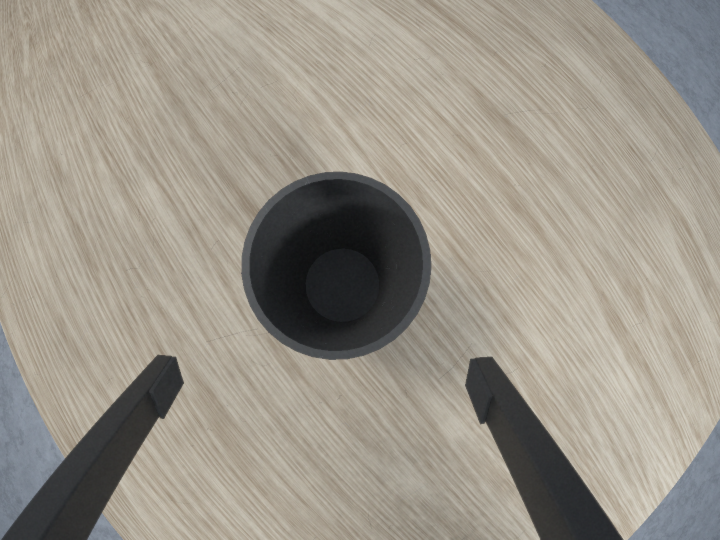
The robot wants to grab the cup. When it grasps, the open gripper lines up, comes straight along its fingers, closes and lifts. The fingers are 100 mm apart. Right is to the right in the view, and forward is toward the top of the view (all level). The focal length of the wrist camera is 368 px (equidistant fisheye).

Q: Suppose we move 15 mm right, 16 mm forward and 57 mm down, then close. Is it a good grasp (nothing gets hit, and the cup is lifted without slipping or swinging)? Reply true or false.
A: false

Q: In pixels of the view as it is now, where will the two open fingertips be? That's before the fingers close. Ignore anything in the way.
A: (259, 325) and (461, 323)

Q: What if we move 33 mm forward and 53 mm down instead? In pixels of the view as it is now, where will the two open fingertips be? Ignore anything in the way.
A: (229, 289) and (433, 288)

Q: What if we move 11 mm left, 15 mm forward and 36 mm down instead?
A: (194, 325) and (417, 327)
